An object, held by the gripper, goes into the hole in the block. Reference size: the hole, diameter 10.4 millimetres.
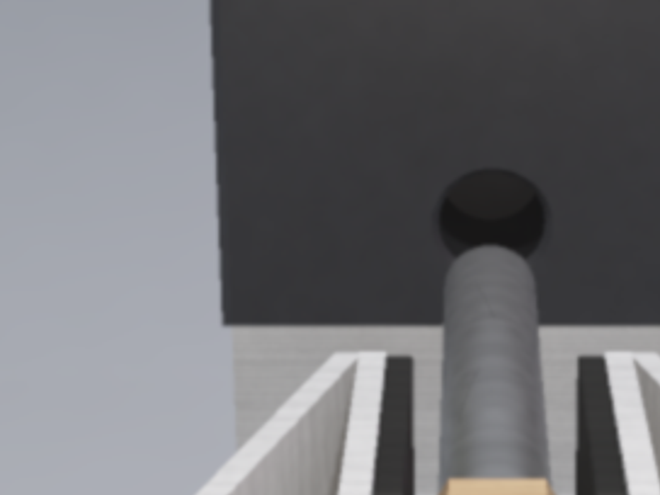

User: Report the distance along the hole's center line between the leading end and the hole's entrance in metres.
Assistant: 0.0154 m
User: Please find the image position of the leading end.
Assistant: x=489, y=287
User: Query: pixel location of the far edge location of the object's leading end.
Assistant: x=491, y=328
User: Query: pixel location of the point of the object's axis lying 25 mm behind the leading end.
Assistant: x=494, y=465
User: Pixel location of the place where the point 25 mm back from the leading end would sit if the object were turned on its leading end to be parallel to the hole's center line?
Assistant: x=494, y=465
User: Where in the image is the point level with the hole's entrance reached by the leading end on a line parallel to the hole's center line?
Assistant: x=487, y=207
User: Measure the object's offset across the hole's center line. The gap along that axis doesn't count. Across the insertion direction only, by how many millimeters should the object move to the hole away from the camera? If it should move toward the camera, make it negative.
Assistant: +1.8 mm
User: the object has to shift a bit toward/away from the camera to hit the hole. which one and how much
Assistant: away, 1.8 mm
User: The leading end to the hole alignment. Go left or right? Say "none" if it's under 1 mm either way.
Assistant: none
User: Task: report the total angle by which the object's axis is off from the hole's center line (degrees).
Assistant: 0 deg
